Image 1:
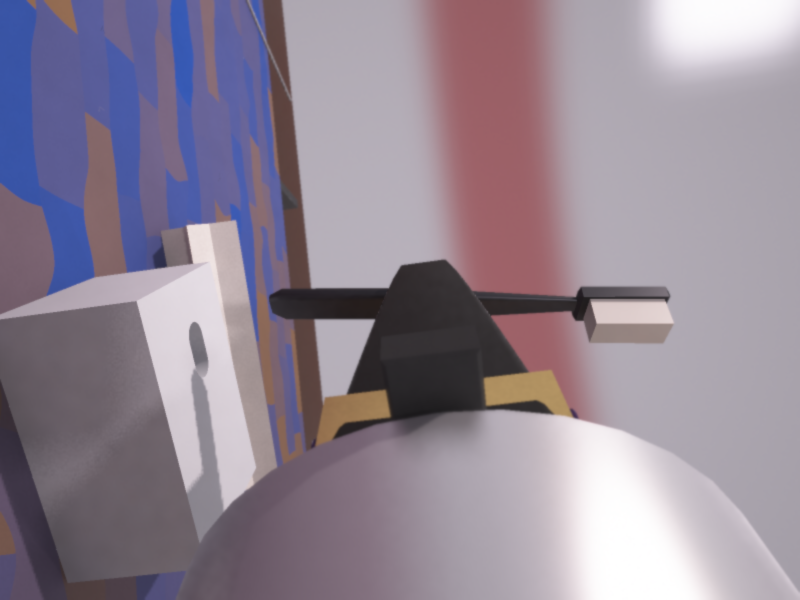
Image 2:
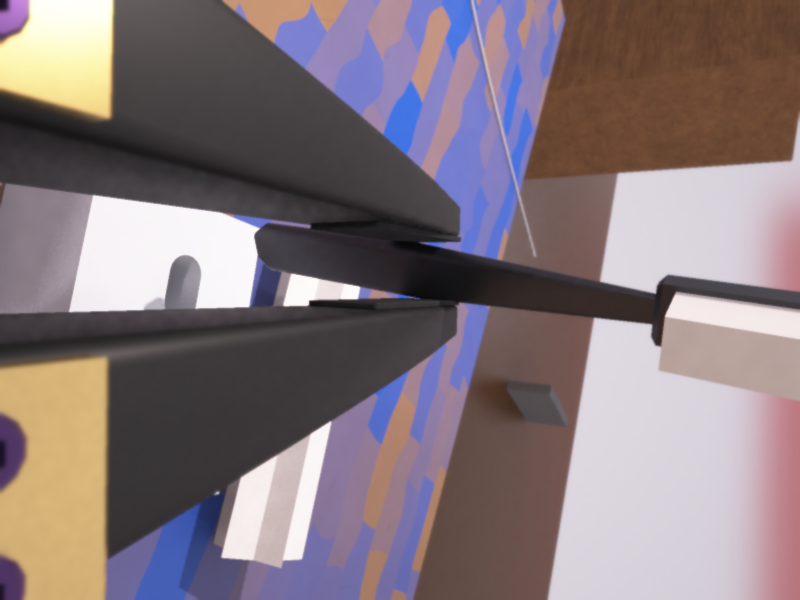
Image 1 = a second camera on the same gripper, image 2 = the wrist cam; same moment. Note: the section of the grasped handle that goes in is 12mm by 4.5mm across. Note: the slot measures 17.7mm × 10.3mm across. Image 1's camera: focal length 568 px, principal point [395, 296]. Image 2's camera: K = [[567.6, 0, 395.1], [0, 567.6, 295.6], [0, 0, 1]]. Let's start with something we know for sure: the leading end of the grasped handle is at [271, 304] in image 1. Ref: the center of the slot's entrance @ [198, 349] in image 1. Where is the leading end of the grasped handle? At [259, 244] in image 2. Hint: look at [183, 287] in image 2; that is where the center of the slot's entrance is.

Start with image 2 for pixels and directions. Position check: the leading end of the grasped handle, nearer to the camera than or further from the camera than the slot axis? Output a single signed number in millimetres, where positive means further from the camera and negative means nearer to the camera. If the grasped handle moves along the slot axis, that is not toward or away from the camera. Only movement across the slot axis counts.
2.1

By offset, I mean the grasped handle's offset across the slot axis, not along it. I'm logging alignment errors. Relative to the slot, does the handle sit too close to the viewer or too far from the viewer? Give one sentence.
It sits too far from the viewer.
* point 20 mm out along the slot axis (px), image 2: [237, 290]
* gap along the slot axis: 25.3 mm

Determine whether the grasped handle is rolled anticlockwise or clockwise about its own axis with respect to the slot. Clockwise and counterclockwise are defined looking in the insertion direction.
anticlockwise
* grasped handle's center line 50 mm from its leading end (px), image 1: [438, 304]
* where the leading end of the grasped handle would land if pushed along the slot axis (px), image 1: [190, 314]

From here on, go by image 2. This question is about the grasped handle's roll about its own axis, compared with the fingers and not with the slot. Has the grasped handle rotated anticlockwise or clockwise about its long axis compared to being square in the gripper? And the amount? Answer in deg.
anticlockwise, 23.0°
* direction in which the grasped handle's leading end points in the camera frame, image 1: [-1.00, 0.00, 0.04]

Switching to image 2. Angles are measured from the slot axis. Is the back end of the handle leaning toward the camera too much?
Yes
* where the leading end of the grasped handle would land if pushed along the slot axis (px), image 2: [189, 245]
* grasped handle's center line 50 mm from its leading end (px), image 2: [437, 273]

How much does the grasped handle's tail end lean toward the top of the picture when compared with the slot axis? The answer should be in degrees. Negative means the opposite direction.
-7.3

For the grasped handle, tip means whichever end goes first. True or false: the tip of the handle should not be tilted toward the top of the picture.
True
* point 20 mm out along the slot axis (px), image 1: [262, 341]

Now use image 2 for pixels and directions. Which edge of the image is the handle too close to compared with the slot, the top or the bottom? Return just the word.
top

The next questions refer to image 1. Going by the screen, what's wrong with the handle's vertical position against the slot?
It's high

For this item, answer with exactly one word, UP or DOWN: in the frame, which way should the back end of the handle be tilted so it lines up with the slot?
UP

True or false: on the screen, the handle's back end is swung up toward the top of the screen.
False
